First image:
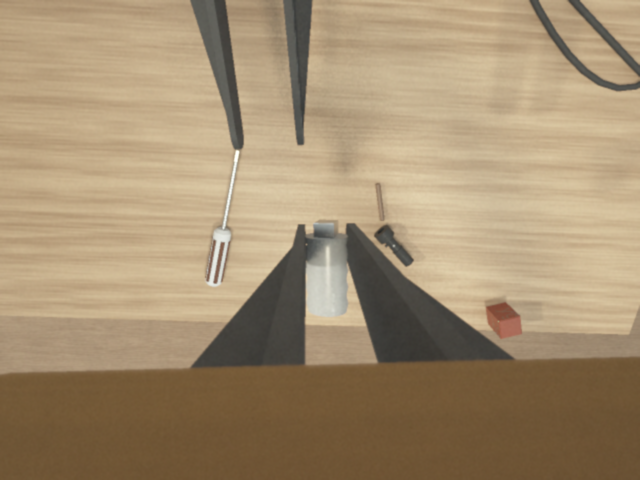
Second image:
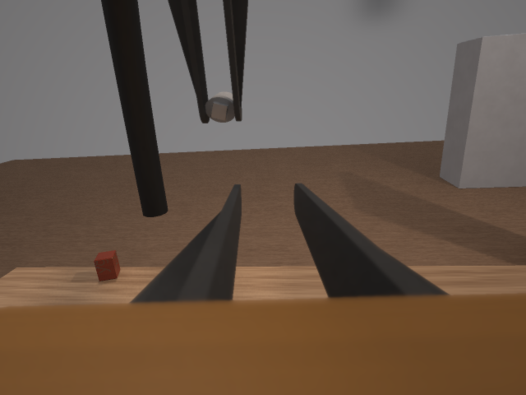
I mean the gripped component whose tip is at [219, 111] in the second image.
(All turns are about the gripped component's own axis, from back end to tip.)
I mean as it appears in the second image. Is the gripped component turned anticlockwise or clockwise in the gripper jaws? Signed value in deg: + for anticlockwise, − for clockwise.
-17

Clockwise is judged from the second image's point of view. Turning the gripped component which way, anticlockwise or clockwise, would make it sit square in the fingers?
anticlockwise

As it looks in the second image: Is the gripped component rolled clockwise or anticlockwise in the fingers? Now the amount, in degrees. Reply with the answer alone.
17° clockwise

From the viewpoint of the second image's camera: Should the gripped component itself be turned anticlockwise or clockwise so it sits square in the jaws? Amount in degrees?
17° anticlockwise

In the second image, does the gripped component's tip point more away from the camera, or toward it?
toward
